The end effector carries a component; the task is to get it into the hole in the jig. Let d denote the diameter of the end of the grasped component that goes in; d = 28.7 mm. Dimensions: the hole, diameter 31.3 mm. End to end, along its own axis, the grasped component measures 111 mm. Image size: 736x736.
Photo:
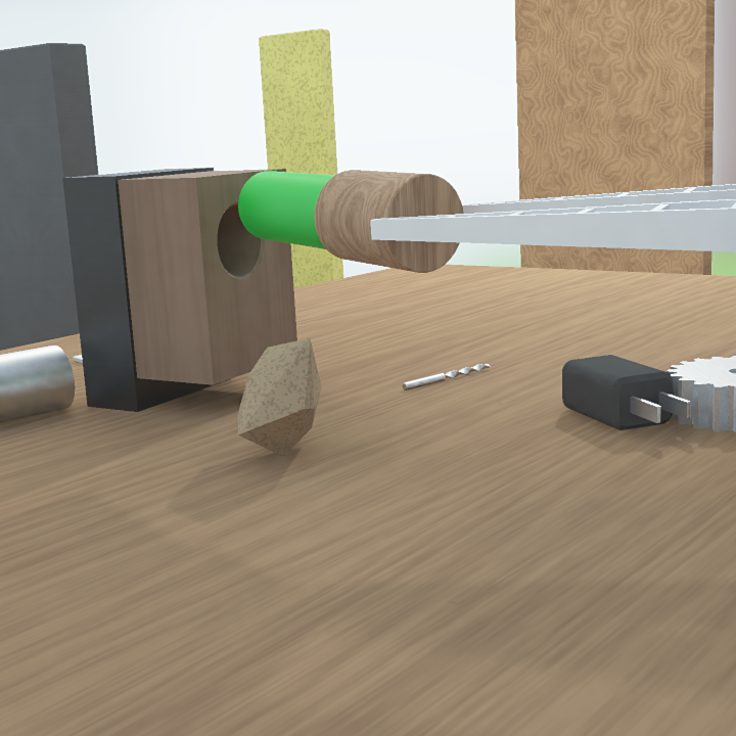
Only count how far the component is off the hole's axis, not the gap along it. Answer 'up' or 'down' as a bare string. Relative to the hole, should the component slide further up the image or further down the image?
down
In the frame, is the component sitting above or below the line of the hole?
Above
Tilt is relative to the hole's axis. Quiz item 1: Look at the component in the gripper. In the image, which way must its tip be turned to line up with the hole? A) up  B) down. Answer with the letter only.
B
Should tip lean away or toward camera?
toward
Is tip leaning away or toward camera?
away
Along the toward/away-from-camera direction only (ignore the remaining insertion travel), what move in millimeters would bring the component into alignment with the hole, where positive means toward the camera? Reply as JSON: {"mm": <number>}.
{"mm": -1}
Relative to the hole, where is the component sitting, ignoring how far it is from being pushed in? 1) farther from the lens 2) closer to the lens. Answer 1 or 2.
2
